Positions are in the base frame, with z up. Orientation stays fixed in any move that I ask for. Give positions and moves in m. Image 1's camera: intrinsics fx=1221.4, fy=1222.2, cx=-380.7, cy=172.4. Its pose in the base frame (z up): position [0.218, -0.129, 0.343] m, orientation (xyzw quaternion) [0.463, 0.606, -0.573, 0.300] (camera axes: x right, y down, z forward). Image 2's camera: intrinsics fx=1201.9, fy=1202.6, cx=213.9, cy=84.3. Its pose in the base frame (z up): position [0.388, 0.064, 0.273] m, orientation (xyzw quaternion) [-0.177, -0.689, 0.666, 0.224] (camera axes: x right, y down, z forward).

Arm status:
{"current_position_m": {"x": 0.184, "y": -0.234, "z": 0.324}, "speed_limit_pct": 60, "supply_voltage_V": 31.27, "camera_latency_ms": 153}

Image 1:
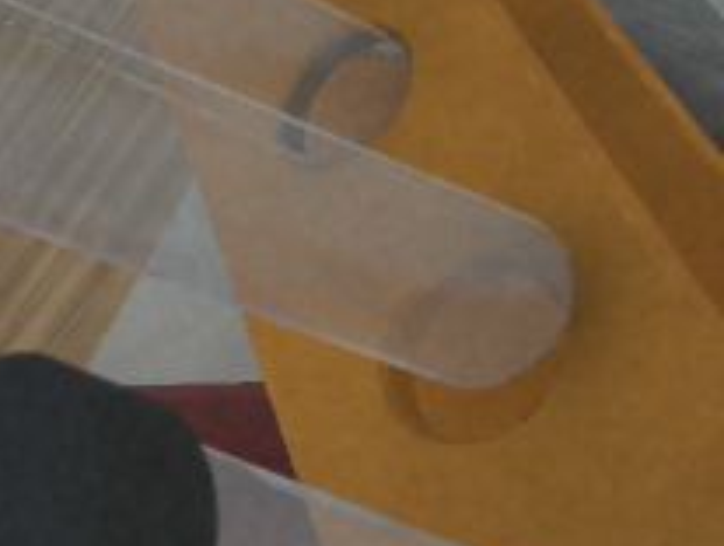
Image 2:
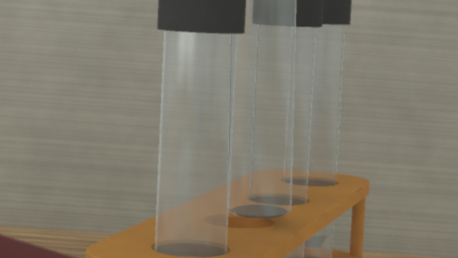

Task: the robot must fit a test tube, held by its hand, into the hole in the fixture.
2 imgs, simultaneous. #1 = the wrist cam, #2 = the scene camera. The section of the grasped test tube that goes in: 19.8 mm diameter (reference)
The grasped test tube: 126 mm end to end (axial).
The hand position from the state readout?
{"x": 0.184, "y": -0.234, "z": 0.324}

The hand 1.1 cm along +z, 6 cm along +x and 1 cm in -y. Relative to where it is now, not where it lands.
{"x": 0.060, "y": -0.010, "z": 0.011}

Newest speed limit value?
60%
